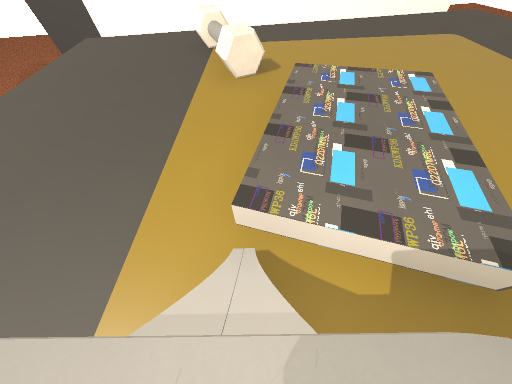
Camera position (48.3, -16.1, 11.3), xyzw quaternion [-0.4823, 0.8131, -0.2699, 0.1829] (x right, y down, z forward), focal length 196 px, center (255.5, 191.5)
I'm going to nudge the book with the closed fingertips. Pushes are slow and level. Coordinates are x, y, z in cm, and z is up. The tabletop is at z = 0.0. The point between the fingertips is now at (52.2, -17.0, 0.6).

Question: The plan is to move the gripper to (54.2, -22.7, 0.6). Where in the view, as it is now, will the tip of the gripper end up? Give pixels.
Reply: (306, 191)

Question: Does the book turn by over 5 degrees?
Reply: No.
